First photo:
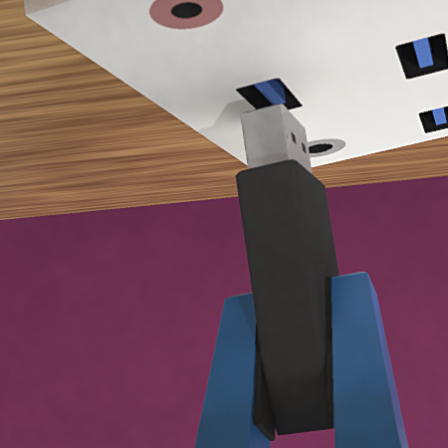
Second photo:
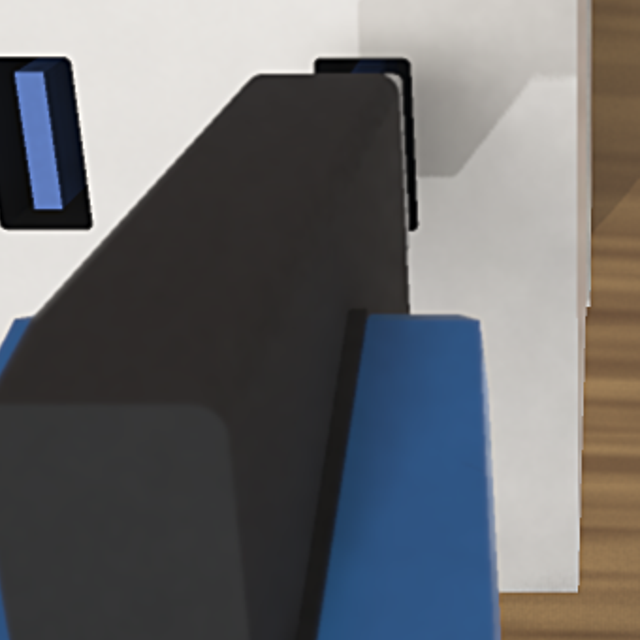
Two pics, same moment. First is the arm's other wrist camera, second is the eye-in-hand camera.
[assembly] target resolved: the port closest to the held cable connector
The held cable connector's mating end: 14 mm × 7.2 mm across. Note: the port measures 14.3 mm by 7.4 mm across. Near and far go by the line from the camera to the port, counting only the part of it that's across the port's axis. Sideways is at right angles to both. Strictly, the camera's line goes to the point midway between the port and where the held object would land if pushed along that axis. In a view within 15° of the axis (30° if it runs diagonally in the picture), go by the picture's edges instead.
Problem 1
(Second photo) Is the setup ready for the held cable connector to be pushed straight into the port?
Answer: Yes. It's lined up and straight, so push it straight in.
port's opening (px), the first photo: (270, 98)
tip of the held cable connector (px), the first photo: (274, 120)
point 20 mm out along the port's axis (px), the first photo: (288, 214)
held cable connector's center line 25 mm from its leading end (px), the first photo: (296, 268)
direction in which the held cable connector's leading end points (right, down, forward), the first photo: [-0.15, -0.98, 0.10]
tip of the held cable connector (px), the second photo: (357, 164)
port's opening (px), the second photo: (366, 146)
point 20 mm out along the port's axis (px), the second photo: (312, 251)
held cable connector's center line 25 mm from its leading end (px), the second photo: (280, 315)
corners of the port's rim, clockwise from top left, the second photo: (312, 57), (410, 57), (418, 231), (324, 231)
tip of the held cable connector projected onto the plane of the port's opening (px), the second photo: (367, 146)
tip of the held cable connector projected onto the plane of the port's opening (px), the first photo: (270, 98)
